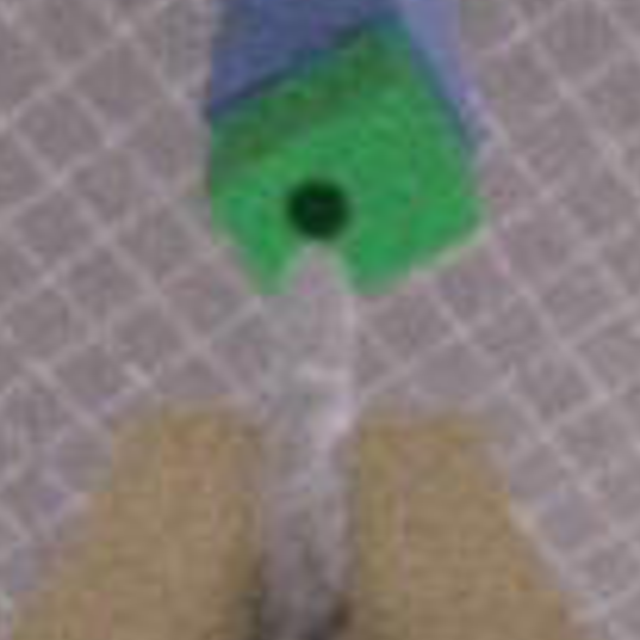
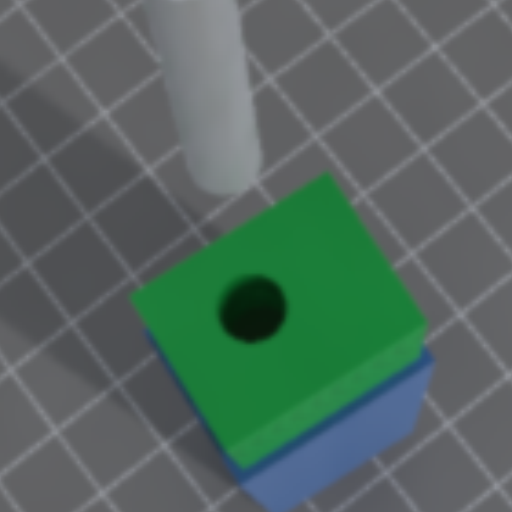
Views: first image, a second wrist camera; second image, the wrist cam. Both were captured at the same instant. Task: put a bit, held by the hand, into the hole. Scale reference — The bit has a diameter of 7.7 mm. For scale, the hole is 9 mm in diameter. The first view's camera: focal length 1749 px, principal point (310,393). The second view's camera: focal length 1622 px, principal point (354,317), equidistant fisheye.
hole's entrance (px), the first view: (317,210)
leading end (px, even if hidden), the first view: (315,278)
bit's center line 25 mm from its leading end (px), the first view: (311,347)
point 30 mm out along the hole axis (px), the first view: (315,303)
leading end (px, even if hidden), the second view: (225,163)
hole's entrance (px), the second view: (251,308)
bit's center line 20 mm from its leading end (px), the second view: (206,78)
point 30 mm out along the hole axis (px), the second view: (233,260)
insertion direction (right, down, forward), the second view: [0.00, 0.17, 0.99]
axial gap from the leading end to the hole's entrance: 40.6 mm
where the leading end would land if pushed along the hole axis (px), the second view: (250,245)
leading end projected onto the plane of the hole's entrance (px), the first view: (317,154)
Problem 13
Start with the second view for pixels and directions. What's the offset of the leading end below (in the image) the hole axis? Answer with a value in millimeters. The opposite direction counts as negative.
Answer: -8.1
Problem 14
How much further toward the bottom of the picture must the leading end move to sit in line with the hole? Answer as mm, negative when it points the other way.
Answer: 8.1
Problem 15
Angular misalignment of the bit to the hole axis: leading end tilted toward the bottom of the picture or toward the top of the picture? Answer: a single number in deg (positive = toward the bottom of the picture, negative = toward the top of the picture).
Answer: 8
